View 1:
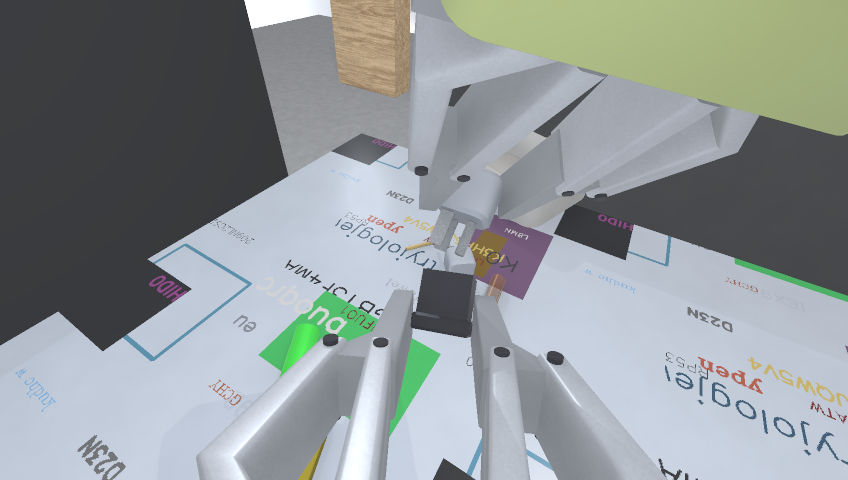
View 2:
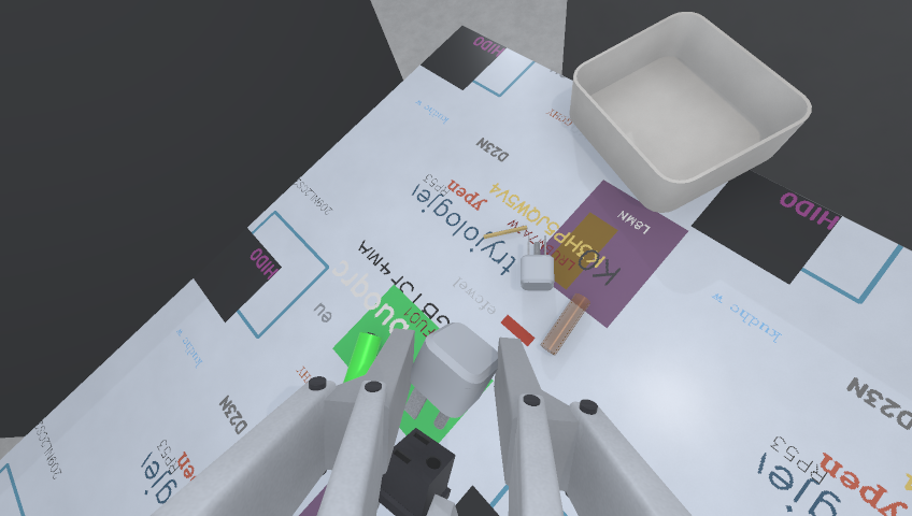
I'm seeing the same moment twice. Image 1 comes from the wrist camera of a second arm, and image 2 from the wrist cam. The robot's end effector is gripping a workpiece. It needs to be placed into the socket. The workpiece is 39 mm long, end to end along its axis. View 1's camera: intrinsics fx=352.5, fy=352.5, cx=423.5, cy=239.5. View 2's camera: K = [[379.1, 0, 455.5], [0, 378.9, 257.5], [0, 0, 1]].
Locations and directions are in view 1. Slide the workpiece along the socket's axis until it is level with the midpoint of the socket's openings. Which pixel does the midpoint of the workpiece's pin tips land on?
(443, 276)
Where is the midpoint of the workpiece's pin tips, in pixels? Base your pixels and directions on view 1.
(447, 250)
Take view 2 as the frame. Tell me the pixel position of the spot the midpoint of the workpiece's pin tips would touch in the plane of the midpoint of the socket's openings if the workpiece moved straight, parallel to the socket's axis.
(423, 437)
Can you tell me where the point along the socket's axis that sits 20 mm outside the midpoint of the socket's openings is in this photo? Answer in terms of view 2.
(431, 413)
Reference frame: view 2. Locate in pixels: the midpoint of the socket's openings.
(422, 453)
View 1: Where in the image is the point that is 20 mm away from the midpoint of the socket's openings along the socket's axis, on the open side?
(458, 231)
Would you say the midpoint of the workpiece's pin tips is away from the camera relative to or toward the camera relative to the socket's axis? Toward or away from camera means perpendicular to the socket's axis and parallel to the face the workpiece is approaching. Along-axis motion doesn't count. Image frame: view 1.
Away
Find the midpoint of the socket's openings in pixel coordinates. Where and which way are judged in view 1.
(451, 275)
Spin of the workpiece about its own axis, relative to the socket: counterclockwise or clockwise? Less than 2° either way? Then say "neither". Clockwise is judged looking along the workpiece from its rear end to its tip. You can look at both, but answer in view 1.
neither
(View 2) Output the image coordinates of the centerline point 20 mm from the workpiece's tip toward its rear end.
(446, 381)
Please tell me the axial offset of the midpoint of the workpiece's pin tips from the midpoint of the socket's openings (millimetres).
11.9 mm
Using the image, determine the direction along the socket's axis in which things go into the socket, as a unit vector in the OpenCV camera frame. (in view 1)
[-0.17, 0.96, -0.22]
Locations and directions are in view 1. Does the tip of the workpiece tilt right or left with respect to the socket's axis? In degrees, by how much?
Left, 13.5°
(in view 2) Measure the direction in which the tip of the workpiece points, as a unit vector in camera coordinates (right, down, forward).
[-0.39, 0.82, 0.42]
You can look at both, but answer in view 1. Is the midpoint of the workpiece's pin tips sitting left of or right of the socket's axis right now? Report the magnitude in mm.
Left, 3.5 mm
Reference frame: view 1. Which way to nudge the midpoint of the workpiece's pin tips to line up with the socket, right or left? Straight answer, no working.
Right
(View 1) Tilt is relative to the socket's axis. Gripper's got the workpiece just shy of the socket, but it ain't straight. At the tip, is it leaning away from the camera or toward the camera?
Away
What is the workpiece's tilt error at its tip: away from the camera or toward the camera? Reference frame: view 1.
The tip is off by 3.4° away from the camera.
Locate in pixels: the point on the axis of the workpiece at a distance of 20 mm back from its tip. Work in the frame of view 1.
(463, 212)
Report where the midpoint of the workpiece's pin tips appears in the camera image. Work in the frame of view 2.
(428, 414)
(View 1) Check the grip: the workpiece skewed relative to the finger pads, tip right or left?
Left
